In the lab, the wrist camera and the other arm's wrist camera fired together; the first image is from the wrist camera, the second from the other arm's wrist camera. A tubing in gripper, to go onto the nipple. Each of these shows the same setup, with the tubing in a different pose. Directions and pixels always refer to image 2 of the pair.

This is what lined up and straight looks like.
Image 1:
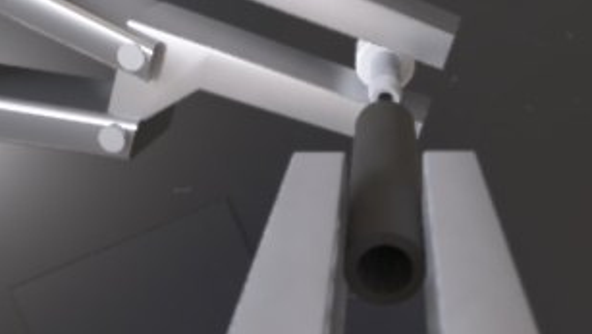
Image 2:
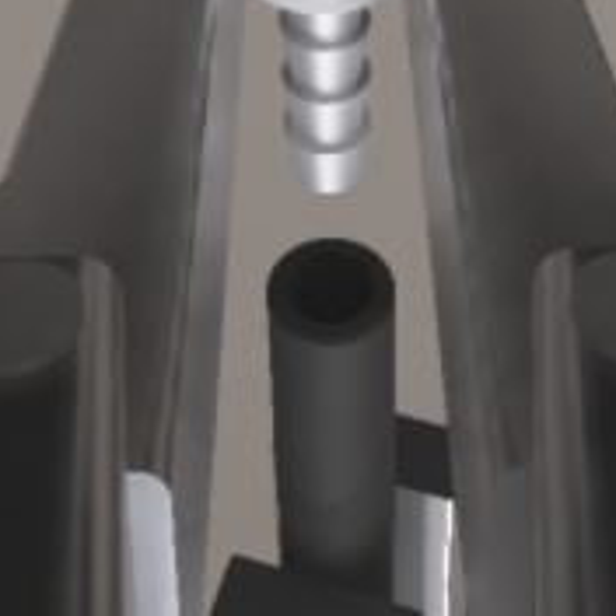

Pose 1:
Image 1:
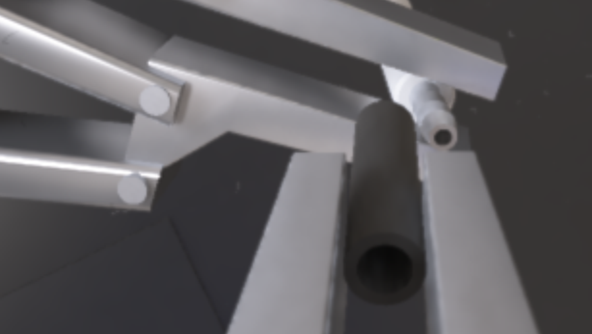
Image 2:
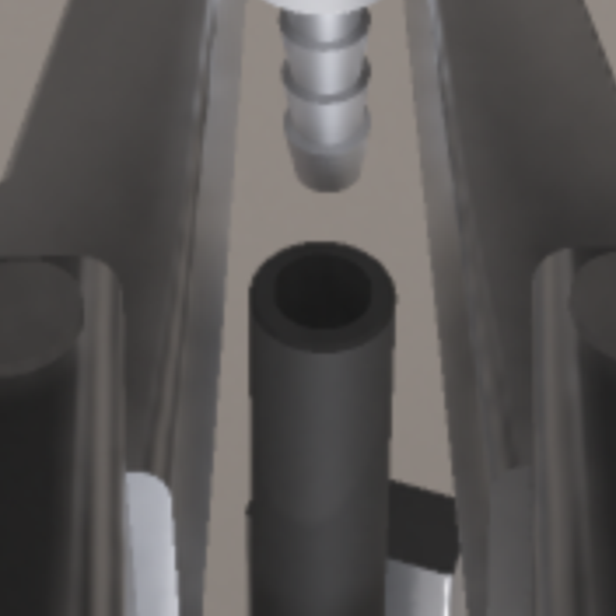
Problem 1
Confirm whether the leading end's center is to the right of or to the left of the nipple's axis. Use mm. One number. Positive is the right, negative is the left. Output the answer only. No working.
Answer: -0.5

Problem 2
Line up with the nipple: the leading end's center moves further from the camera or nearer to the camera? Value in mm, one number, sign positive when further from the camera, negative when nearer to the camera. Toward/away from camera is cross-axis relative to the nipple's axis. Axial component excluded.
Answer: +8.5
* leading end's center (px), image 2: (322, 290)
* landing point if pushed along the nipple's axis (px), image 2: (322, 283)

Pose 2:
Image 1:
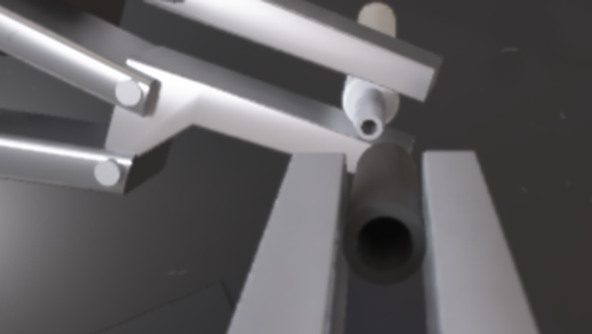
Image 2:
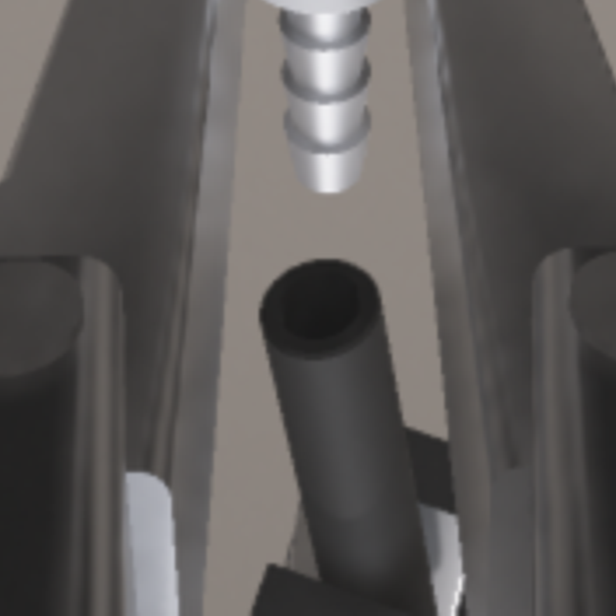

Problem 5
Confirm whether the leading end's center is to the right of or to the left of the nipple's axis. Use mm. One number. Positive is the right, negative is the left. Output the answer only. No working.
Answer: -0.8

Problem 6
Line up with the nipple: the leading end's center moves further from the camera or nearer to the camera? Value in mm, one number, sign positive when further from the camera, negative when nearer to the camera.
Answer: -3.1
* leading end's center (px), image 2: (319, 304)
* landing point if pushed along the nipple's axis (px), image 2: (314, 129)

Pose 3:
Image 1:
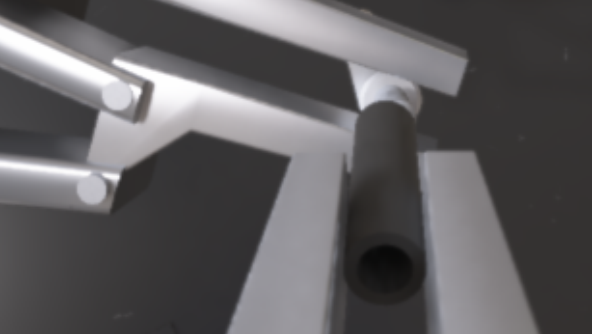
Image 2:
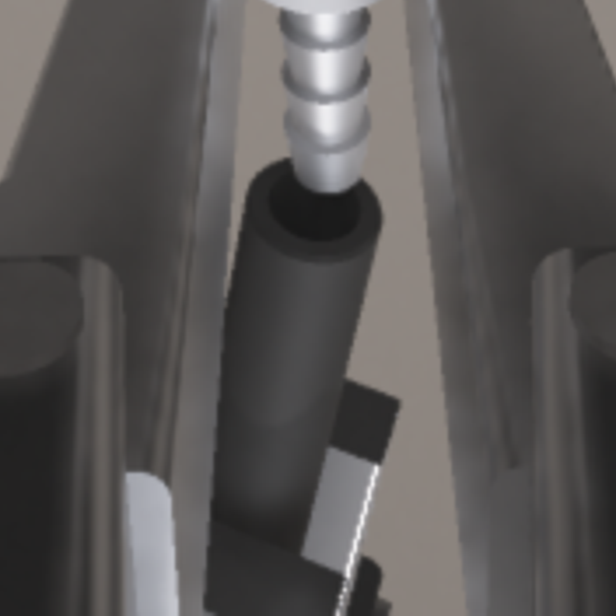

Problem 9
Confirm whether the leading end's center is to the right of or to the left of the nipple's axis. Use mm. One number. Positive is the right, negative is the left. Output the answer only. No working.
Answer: -0.9

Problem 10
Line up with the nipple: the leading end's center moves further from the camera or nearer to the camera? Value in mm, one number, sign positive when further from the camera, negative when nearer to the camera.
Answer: +2.1
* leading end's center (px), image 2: (314, 204)
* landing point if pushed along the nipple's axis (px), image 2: (314, 194)
